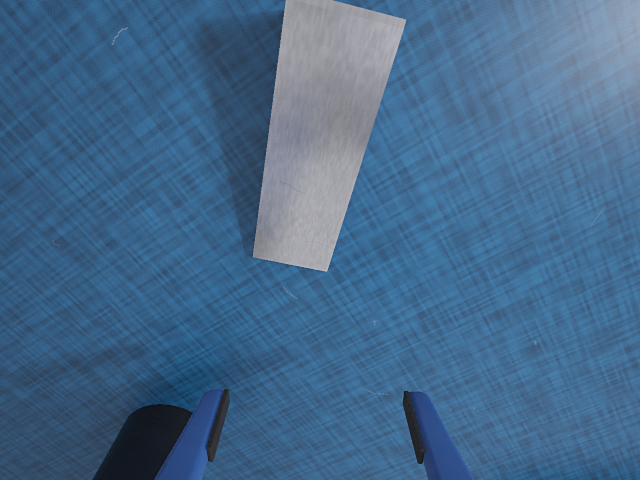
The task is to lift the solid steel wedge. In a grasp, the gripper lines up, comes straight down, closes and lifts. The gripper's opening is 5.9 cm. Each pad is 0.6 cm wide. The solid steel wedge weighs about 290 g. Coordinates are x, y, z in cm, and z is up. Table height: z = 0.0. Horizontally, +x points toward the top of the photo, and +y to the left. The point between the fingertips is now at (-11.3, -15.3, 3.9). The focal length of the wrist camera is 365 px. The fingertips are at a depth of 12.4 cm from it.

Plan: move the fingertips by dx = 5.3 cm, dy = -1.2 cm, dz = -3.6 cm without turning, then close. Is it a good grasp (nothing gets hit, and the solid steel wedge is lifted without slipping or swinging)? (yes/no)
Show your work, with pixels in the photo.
Open fingertips: (271, 213) and (429, 215)
Their height above the table: 0.3 cm
Way in: a finger hits the solid steel wedge at (267, 211).
Answer: no
